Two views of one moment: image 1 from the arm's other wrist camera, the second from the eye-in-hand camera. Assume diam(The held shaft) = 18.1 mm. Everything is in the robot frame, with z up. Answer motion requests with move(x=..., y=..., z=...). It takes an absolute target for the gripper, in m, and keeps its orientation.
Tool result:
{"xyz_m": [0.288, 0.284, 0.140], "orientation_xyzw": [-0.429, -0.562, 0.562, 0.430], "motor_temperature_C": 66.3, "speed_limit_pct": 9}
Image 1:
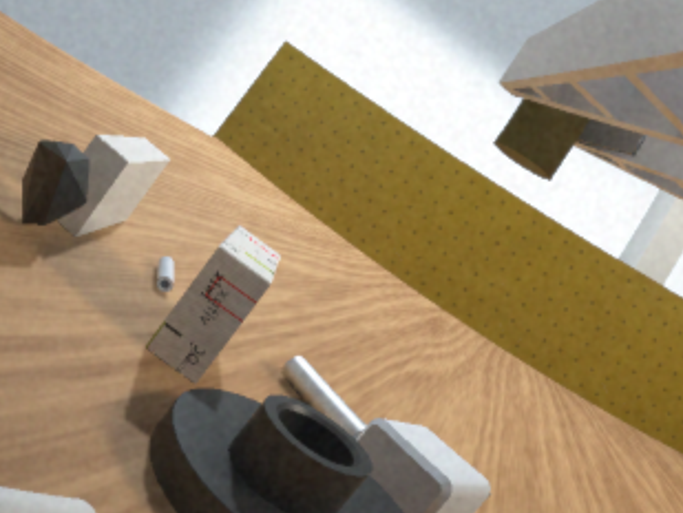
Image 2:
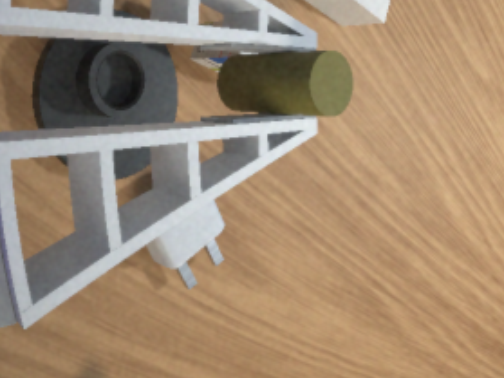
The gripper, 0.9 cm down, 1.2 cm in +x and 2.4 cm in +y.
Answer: move(x=0.300, y=0.308, z=0.131)
